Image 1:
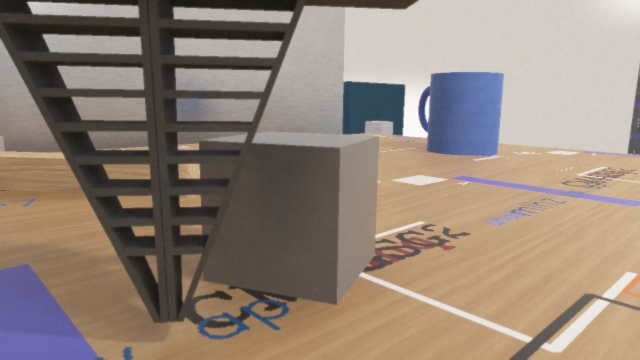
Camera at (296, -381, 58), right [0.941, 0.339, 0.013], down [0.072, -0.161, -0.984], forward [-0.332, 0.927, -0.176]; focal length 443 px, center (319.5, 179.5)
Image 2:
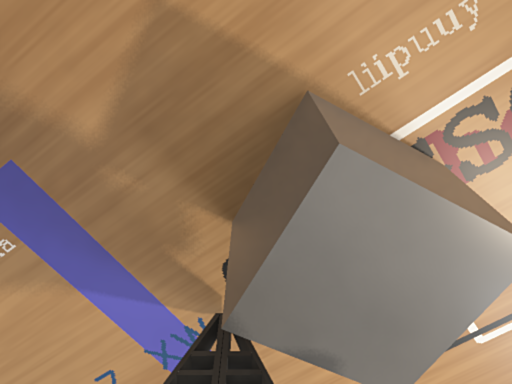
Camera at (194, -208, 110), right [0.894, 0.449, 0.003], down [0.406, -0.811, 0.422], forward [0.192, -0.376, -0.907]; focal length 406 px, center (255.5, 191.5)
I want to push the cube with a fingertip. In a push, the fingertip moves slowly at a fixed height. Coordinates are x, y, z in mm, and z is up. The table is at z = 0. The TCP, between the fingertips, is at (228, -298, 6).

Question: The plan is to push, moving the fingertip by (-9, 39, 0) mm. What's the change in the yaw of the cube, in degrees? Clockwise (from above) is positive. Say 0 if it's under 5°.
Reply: 13

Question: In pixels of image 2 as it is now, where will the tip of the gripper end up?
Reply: (254, 220)

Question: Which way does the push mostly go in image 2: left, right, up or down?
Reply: up

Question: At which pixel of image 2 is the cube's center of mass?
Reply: (349, 232)

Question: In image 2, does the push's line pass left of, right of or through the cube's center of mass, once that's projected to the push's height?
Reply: Left of it
